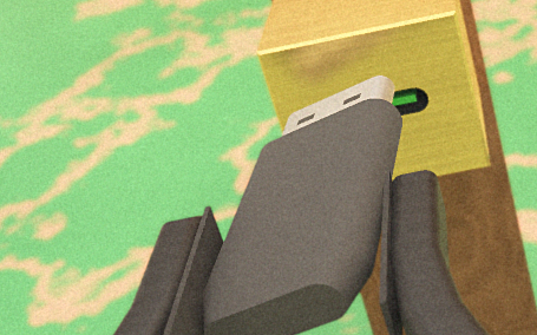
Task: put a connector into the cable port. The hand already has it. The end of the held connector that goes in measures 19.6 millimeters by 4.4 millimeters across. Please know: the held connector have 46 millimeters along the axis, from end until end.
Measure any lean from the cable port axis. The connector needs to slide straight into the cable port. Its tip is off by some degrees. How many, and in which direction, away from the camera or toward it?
7 degrees, toward the camera.
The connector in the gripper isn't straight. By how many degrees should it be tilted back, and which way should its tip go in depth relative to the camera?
7°, tip away from the camera
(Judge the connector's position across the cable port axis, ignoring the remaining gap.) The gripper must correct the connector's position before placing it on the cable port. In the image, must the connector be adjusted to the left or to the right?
To the right
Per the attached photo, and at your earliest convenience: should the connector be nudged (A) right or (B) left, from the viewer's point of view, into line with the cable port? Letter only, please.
A
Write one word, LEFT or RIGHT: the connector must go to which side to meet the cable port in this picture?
RIGHT
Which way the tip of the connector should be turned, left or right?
It should be turned to the left.
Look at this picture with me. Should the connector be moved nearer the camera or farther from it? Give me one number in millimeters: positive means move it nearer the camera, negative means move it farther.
-5.9 mm
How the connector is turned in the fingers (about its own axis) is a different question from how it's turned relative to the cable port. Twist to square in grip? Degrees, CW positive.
+18°
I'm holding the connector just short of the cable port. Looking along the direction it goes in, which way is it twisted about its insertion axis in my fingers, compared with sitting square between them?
Counterclockwise
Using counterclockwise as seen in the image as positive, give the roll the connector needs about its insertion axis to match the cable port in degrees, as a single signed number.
-17
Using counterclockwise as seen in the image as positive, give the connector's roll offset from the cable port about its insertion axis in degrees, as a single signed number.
17
